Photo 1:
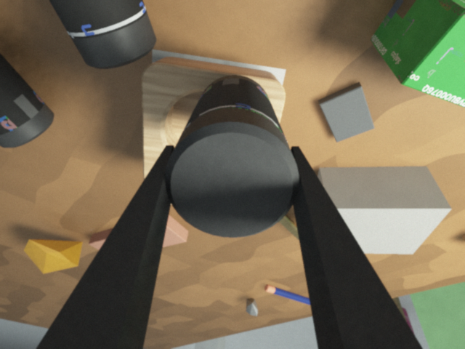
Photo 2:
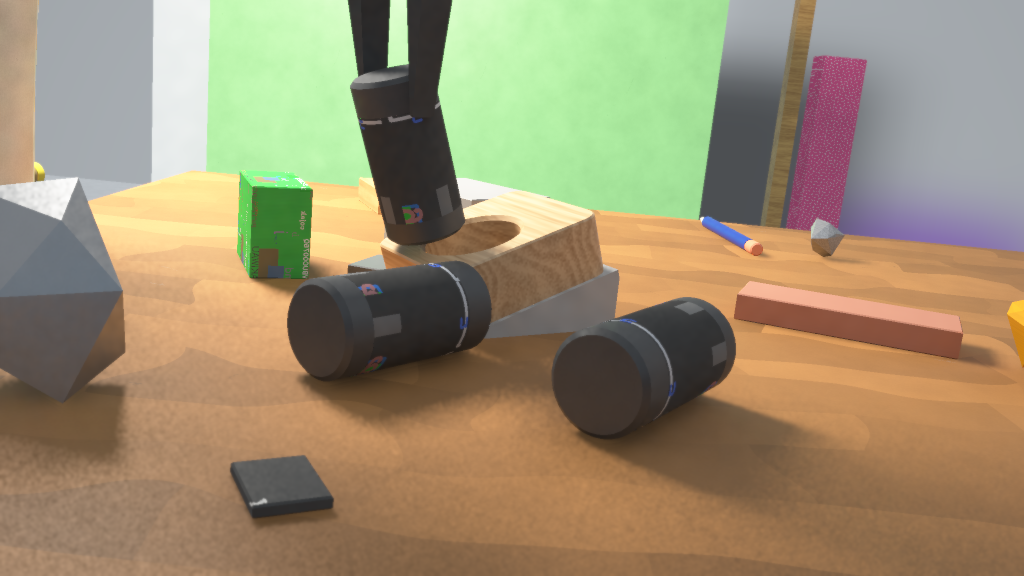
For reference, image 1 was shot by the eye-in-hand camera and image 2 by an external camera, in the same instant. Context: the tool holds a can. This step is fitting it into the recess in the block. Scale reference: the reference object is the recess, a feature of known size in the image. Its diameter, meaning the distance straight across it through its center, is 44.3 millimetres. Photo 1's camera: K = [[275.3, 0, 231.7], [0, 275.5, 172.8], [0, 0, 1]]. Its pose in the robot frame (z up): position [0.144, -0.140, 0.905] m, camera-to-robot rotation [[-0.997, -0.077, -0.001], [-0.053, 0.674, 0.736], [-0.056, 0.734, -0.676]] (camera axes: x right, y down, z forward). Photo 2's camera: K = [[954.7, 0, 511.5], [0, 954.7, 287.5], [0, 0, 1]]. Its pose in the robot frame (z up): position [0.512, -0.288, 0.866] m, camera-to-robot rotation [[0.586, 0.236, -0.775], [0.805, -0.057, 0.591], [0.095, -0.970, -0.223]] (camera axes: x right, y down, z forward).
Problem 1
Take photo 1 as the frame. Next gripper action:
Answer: Shift the can 1.30 cm left and 1.58 cm farther from the camera. Then slide it straight in.
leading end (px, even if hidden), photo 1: (234, 112)
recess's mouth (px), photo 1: (205, 134)
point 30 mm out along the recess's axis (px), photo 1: (198, 158)
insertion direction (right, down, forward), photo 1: [0.01, -0.48, 0.88]
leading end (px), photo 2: (427, 231)
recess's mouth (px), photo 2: (472, 234)
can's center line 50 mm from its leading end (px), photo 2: (402, 125)
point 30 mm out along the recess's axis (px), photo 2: (458, 171)
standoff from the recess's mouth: 0.39 cm
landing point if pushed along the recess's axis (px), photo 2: (429, 239)
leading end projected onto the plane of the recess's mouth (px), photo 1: (234, 110)
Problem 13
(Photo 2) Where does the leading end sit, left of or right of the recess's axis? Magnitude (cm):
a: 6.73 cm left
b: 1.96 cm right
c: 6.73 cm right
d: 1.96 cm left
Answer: d
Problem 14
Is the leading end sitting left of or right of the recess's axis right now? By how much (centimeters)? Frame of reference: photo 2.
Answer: left, 1.96 cm
